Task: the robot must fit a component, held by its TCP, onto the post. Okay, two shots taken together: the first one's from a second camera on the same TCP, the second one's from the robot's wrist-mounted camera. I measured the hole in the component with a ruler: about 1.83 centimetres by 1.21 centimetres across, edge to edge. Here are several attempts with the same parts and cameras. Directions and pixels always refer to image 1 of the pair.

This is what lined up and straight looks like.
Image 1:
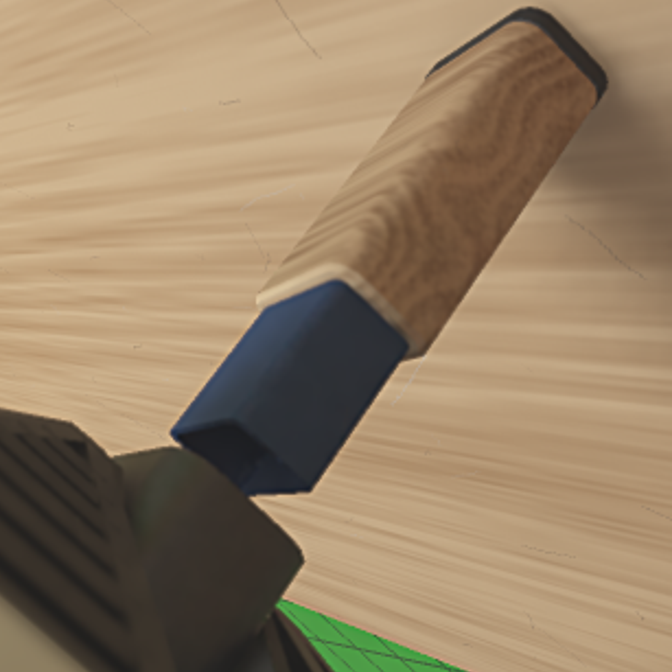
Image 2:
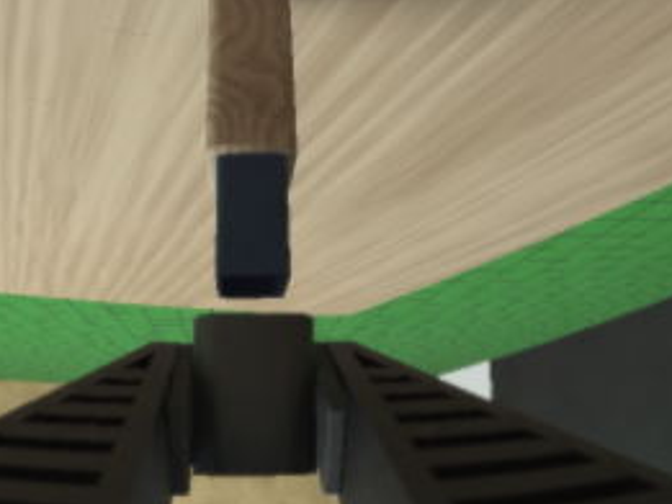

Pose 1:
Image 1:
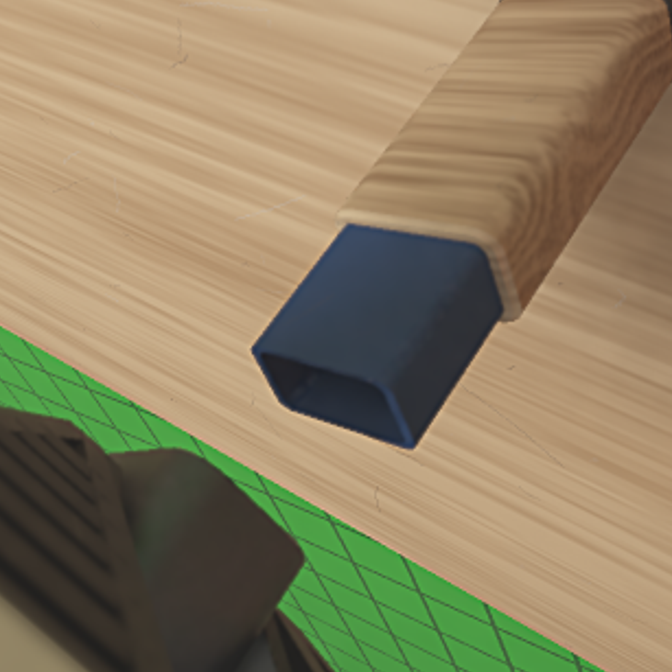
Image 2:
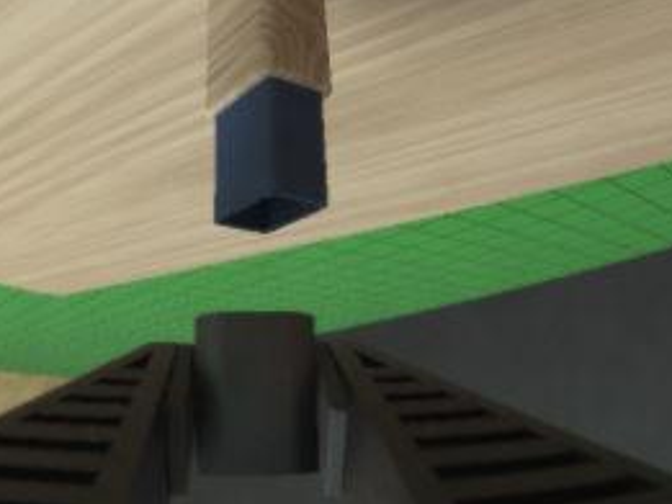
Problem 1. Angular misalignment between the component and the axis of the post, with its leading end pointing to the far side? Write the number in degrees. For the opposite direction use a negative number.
0.3
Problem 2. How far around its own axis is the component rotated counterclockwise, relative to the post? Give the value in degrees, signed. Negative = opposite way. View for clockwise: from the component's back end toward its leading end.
28.7
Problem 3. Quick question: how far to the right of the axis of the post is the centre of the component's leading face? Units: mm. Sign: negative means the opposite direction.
-4
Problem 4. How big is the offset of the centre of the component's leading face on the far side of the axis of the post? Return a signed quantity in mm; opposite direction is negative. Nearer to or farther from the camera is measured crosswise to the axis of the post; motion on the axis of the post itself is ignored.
3
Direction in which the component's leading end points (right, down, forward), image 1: [0.59, -0.72, 0.36]
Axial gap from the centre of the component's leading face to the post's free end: 16 mm

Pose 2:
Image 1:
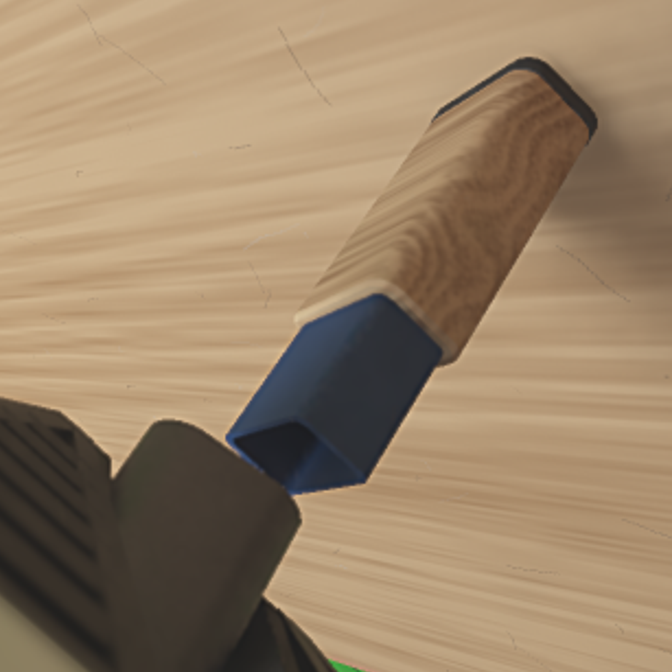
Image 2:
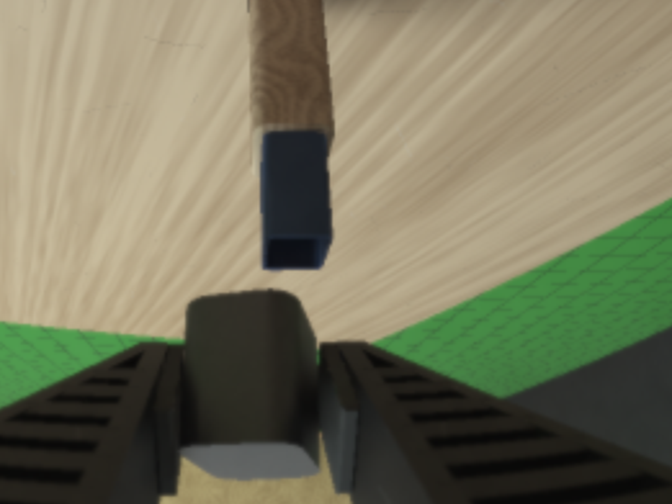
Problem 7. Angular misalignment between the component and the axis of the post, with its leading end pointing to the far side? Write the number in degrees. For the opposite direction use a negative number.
10.3
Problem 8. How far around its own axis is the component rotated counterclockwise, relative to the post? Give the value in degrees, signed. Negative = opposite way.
16.0
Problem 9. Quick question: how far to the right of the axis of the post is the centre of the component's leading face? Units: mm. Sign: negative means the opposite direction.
-5
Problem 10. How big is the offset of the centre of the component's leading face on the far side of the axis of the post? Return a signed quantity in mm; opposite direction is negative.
-6
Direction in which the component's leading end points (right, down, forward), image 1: [0.51, -0.62, 0.59]
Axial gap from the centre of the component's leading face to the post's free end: 13 mm

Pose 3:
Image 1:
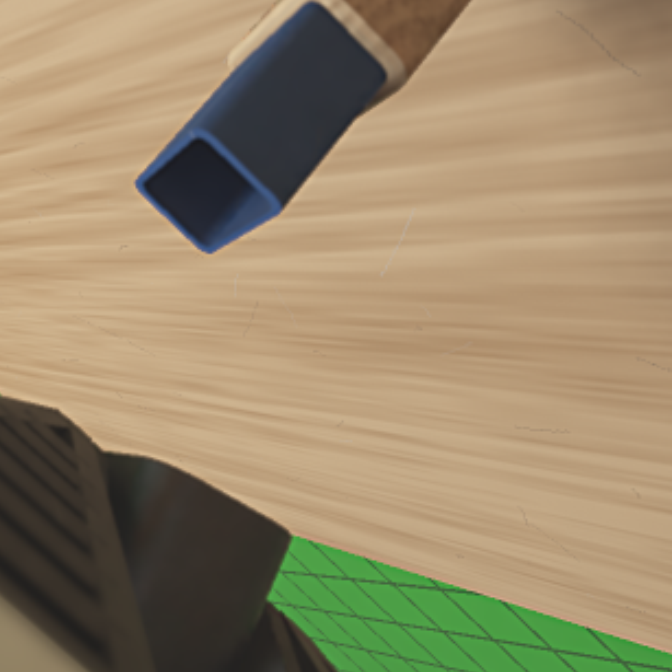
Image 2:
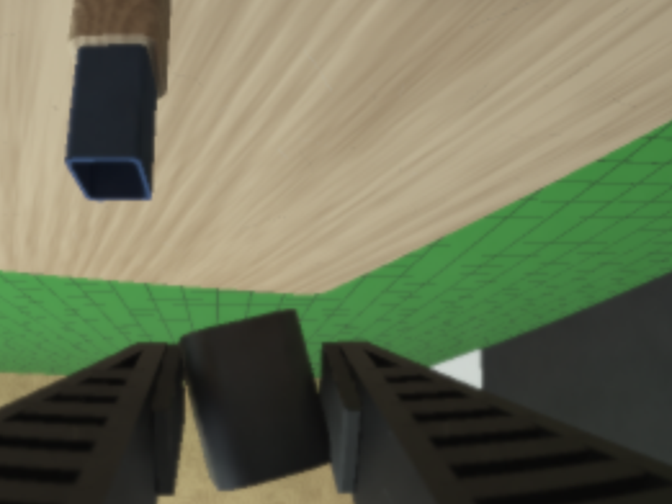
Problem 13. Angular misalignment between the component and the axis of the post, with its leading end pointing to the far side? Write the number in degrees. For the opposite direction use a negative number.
-7.4
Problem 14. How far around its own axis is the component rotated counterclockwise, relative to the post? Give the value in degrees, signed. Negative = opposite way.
-6.3
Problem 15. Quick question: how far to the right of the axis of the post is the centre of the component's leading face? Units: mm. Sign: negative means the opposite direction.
16
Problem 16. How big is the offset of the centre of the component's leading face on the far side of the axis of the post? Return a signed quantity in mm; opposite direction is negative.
12
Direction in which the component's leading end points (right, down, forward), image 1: [0.43, -0.87, 0.25]
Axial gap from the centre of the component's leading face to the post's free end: 20 mm

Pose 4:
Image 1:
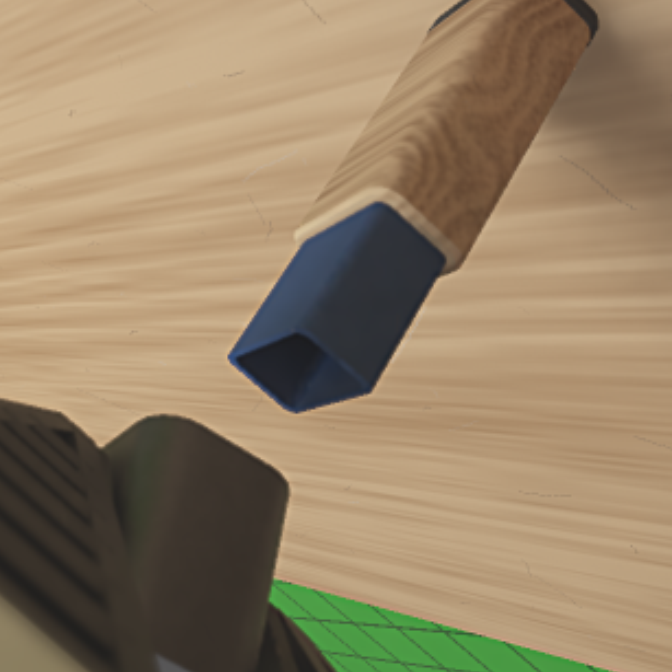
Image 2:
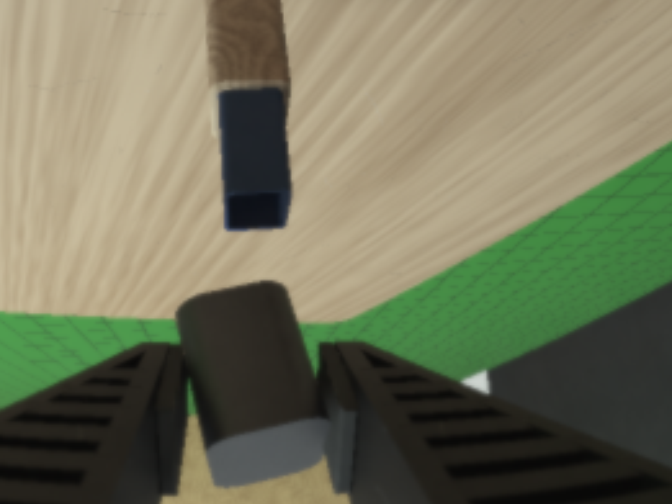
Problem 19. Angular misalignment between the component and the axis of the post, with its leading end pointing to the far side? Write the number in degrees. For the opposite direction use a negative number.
13.3
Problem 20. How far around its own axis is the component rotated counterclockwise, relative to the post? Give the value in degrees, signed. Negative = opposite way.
0.0
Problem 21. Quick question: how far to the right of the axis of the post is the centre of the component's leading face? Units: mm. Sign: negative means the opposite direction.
-5
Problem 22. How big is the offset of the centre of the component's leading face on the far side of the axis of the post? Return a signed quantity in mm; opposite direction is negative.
-1
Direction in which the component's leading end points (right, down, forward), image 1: [0.27, -0.74, 0.62]
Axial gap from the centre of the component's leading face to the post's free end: 19 mm
